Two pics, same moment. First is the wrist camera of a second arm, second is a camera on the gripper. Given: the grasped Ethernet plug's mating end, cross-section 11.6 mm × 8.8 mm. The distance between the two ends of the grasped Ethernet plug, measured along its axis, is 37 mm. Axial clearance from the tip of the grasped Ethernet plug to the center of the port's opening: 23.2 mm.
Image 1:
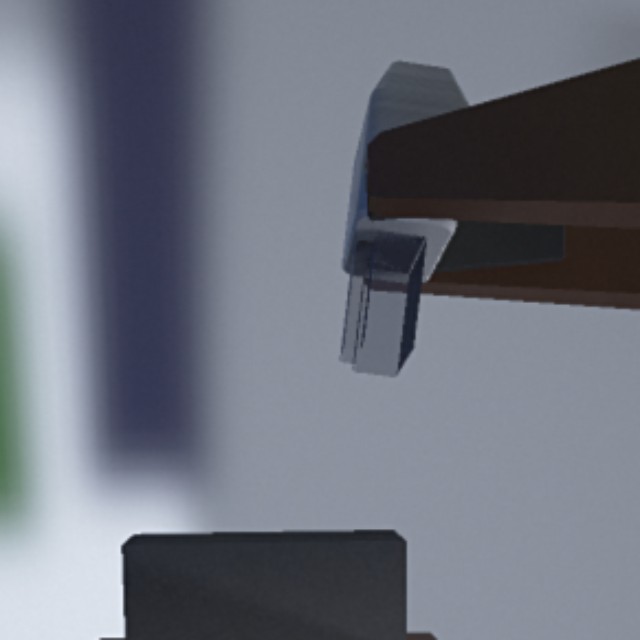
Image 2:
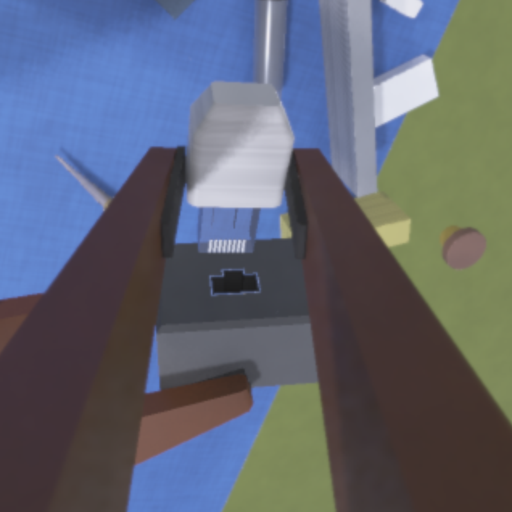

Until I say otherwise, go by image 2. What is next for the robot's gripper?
Swing the grasped Ethernet plug's rear end 6 deg to the left and 7 deg further from the camera, pivoting on its tip. Move the grasped Ethernet plug 2.6 mm to the right and 13.9 mm further from the camera. Then guide it straight in.
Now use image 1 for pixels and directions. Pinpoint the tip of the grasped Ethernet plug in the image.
(381, 362)
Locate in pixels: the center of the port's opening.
(284, 534)
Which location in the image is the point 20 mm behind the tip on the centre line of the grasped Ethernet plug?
(398, 216)
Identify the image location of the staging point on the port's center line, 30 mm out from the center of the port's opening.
(280, 320)
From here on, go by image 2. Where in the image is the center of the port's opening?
(234, 284)
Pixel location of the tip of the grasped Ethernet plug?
(224, 242)
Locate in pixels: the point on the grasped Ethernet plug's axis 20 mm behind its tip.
(234, 168)
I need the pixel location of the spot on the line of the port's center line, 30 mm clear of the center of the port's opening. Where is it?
(236, 182)
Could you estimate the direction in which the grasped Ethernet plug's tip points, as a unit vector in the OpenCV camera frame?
[-0.12, 0.82, 0.56]
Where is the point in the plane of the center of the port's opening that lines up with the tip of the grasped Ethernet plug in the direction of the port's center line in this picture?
(224, 323)
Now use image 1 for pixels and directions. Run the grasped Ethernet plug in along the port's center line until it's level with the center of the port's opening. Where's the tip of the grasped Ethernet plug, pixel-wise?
(381, 532)
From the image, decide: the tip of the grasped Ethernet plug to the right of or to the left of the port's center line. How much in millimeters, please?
13.9 mm right
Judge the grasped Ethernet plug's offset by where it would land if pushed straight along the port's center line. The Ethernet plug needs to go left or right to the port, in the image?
Left
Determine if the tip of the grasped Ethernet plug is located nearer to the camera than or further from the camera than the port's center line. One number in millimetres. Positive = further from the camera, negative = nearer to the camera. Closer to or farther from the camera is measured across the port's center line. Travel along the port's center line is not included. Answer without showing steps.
-2.7
